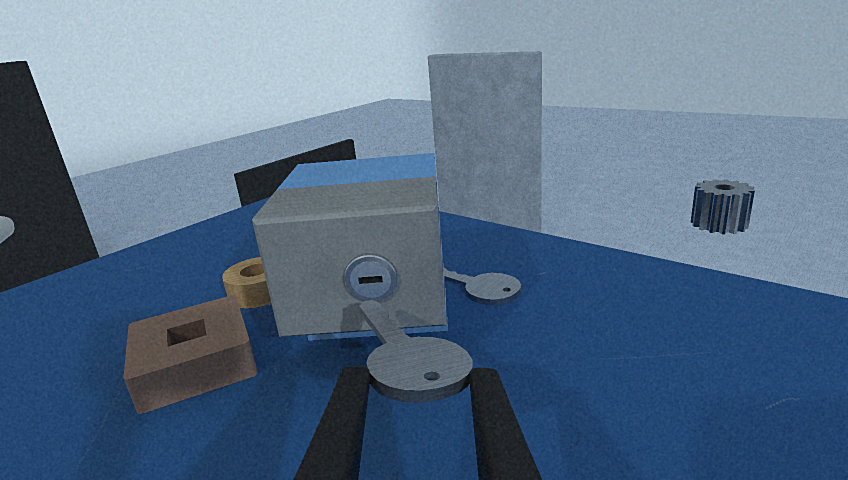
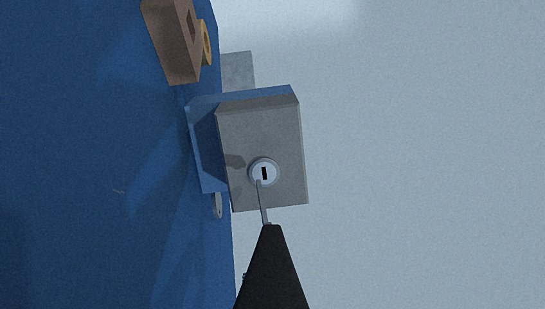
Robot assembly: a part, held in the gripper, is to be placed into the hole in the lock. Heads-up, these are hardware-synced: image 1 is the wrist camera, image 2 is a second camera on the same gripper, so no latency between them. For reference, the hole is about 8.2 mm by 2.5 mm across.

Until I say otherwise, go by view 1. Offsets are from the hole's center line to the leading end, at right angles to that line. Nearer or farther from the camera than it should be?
farther

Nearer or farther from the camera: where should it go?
nearer

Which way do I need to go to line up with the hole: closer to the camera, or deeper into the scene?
Closer to the camera.

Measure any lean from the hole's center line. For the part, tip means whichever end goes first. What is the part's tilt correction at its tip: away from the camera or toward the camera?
The tip needs 13° toward the camera.

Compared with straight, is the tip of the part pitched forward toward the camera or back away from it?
The tip is pitched back away from the camera.

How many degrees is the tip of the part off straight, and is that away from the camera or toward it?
13°, away from the camera

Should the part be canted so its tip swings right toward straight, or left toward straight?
Right

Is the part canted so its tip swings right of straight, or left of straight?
Left

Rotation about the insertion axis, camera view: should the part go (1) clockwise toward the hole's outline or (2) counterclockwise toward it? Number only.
2

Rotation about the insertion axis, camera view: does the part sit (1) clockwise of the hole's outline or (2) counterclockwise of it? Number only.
1

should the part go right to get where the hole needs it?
no

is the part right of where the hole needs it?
yes
